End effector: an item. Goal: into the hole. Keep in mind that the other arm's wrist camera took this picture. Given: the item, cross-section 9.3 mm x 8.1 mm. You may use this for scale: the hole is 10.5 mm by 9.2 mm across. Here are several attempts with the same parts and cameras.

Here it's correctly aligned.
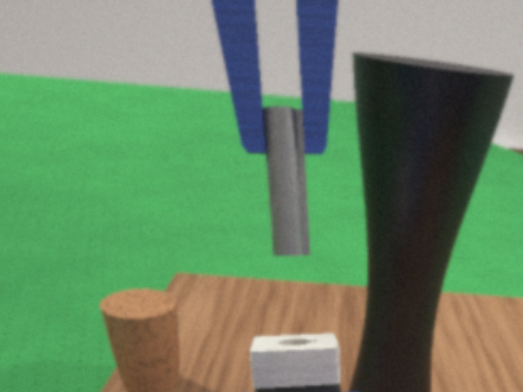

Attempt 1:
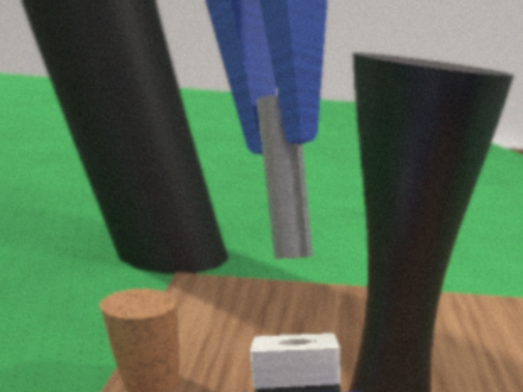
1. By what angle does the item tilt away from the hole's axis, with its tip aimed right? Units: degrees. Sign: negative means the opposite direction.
+2

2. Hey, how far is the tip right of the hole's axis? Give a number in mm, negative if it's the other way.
+1

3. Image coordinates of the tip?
(291, 258)

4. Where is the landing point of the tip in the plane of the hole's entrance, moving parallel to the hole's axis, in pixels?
(297, 352)

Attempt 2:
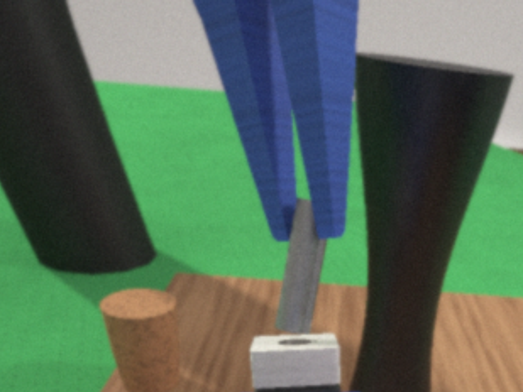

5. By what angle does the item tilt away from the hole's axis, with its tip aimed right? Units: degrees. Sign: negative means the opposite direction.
-14

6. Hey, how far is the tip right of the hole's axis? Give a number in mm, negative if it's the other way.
-1

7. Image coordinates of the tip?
(289, 329)

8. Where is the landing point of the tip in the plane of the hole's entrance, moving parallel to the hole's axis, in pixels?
(290, 341)

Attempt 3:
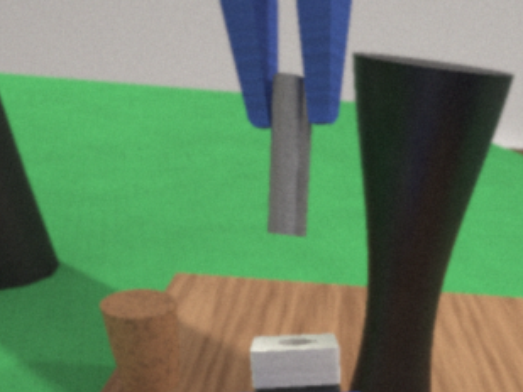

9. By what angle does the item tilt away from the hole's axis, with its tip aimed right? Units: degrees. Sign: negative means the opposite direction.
-6

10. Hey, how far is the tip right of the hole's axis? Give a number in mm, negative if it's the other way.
-1

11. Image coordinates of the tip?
(284, 234)

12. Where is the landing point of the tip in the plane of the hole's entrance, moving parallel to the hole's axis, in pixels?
(292, 348)

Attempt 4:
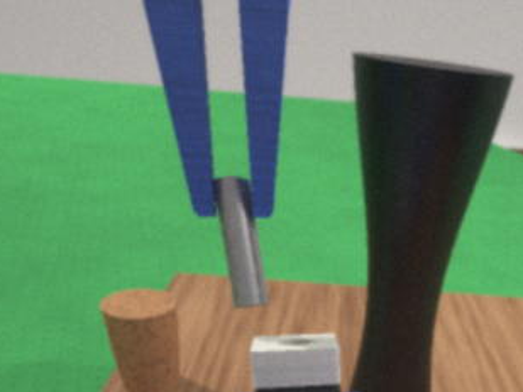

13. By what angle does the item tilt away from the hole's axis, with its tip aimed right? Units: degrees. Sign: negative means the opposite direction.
+5

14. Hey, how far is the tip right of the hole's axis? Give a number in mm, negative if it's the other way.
-11

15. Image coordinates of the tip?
(249, 306)

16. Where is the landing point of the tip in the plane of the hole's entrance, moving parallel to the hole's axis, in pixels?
(252, 337)

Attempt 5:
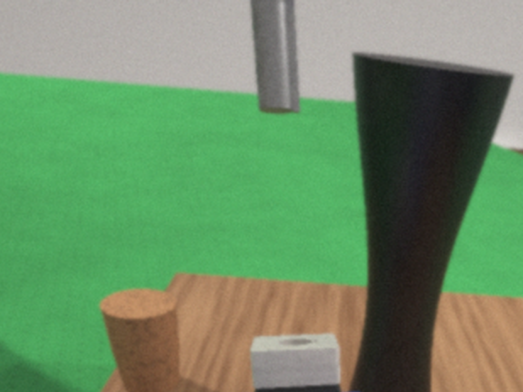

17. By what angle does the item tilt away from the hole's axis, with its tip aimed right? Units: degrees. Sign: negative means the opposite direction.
0

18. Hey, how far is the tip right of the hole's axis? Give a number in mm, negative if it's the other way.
-1

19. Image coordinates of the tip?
(276, 110)

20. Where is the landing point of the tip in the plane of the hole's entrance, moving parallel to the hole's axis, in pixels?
(292, 344)

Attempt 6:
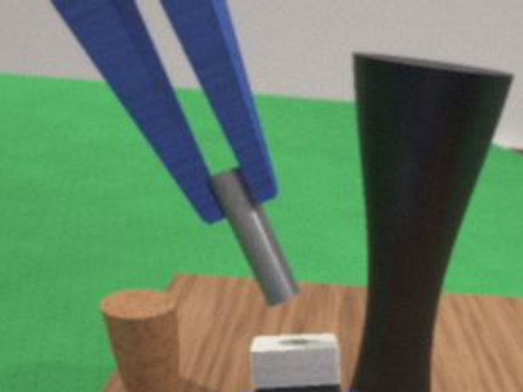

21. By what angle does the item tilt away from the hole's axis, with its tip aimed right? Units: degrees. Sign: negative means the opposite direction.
+21

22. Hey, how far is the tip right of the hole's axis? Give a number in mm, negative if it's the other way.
-3

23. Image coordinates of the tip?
(282, 300)

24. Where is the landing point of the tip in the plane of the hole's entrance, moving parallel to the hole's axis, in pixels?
(285, 340)

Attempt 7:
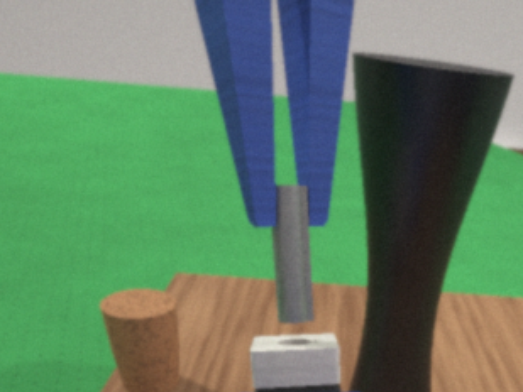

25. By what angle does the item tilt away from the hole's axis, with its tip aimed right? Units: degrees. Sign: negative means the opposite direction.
0

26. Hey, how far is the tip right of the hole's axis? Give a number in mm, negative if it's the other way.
0

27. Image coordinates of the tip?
(293, 320)

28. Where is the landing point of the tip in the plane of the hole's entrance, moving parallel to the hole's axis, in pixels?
(294, 342)
